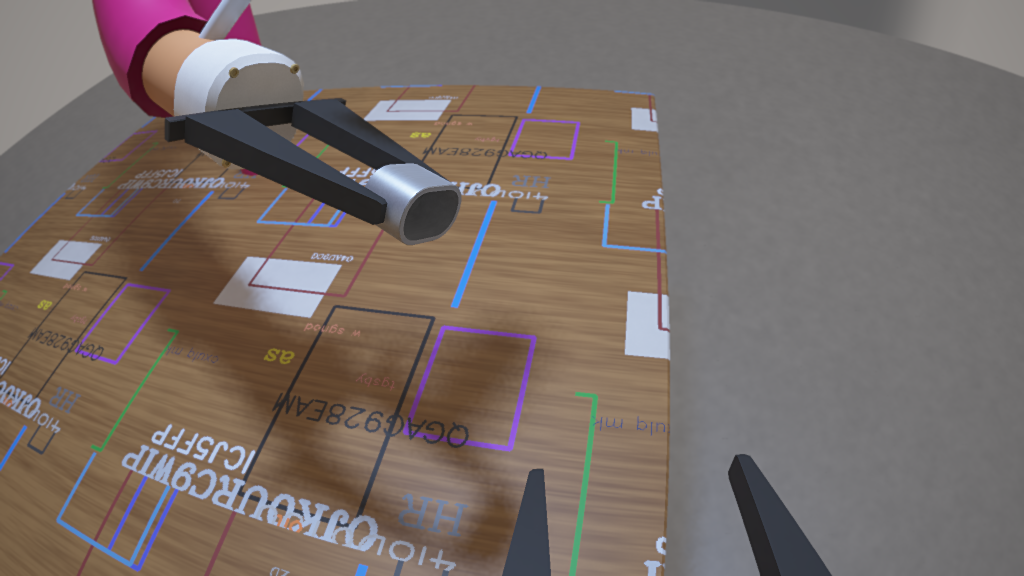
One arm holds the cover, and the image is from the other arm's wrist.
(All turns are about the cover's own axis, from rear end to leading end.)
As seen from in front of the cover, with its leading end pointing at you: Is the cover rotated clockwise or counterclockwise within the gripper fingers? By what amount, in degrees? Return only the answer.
Clockwise, 5.5 degrees
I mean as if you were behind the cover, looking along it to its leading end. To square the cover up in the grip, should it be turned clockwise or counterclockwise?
Clockwise
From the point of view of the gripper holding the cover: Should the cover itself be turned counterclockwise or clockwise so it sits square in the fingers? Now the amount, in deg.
Clockwise, 5.5 degrees
